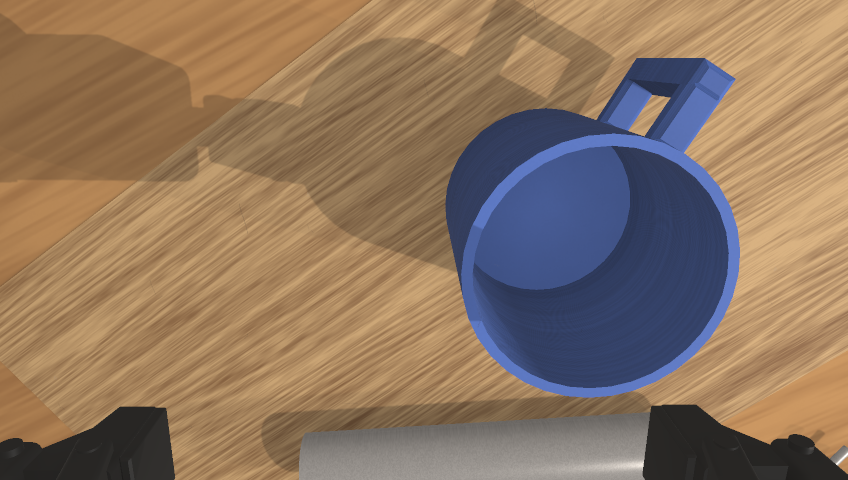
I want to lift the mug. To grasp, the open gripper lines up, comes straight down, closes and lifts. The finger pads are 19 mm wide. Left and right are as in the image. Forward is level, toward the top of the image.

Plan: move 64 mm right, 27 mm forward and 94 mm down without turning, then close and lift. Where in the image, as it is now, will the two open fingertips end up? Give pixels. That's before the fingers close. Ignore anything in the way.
(436, 219) and (731, 220)

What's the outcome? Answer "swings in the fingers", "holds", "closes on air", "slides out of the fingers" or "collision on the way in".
holds
